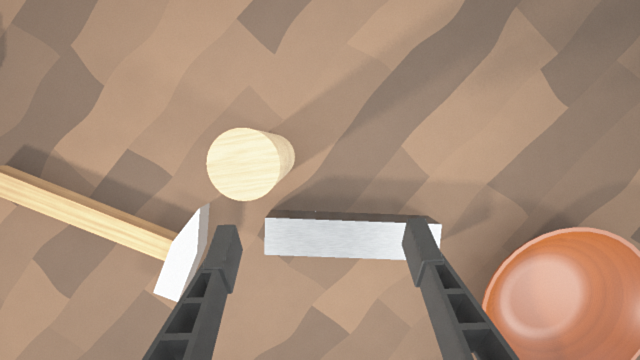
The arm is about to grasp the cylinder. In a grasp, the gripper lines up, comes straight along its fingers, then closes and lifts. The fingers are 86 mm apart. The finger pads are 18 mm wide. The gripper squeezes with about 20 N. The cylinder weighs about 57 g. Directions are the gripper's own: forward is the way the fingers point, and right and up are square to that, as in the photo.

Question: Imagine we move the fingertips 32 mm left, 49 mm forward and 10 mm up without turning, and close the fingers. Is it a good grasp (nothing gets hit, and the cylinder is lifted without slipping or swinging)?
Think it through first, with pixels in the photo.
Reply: Open fingertips: (203, 170) and (337, 166)
Their height above the table: 51 mm
Way in: clear.
The fingers overlap it by 41 mm from their tips.
Width at the pads: 36 mm
Once gripped, the pads press on it head-on.
Weight: about 57 g
Center of mass: (261, 159)
The pads can hold that.
Answer: Yes.

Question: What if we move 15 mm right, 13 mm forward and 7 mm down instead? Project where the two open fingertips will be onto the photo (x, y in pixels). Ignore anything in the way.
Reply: (272, 227) and (421, 222)

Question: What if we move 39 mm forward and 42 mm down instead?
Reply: (262, 235) and (381, 231)

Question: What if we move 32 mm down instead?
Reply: (250, 273) and (395, 268)

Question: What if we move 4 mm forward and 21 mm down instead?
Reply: (248, 256) and (396, 251)

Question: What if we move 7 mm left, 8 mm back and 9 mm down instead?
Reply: (226, 260) and (391, 255)

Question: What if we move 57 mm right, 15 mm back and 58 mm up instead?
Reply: (360, 155) and (599, 148)

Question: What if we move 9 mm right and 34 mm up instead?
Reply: (245, 186) and (435, 180)
